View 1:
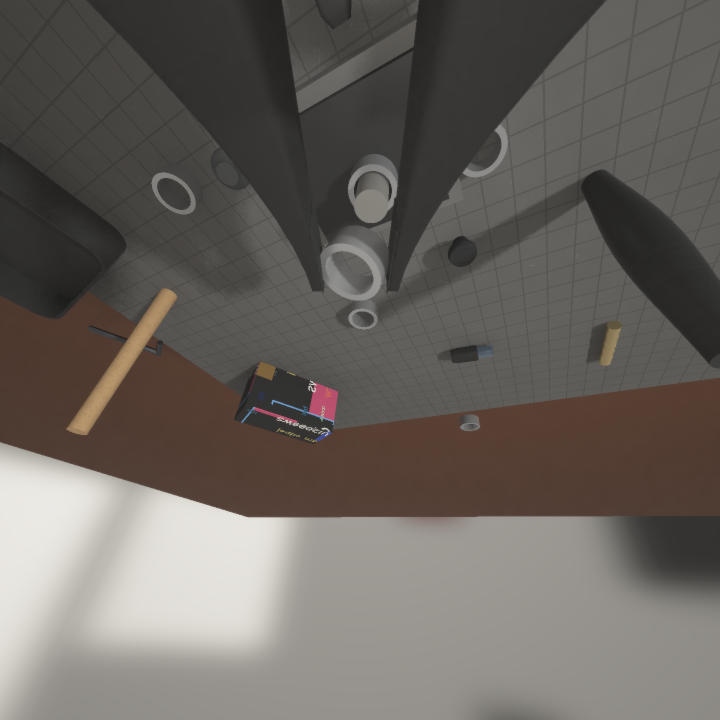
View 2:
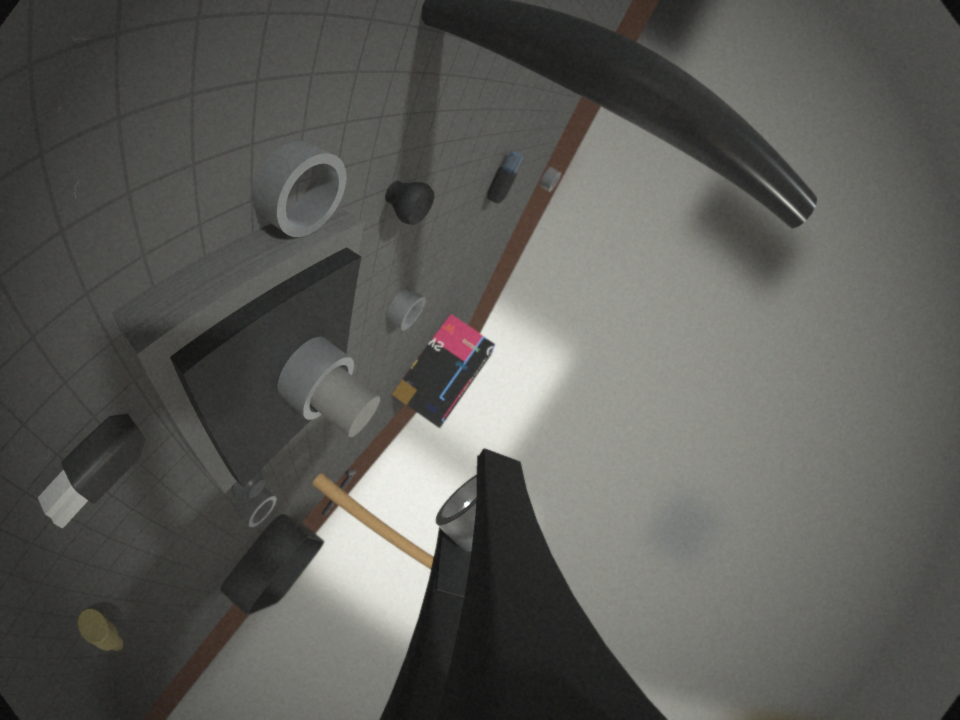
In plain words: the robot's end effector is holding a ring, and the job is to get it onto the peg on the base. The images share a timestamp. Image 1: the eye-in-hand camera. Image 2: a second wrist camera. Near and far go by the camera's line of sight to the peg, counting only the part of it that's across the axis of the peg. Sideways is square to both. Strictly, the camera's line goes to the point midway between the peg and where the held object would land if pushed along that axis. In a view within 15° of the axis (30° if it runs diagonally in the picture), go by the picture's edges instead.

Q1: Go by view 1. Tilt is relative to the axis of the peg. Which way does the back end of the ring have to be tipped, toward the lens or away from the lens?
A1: Toward the lens
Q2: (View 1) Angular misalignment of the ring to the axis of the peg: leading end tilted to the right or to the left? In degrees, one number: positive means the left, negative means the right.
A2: -16
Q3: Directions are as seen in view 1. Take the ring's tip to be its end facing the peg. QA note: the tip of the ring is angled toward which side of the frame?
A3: Right
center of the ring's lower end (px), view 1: (360, 255)
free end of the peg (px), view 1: (371, 207)
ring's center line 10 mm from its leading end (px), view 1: (352, 268)
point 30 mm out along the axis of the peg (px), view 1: (367, 239)
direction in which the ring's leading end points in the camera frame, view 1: [0.35, -0.75, 0.55]
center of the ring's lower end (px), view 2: (464, 495)
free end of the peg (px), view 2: (364, 417)
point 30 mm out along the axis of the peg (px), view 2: (433, 467)
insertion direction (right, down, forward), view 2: [-0.82, -0.56, 0.08]
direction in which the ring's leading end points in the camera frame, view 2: [-0.65, -0.76, -0.03]
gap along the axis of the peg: 44 mm
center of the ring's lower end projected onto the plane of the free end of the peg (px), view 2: (361, 421)
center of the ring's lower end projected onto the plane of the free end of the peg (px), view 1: (367, 205)
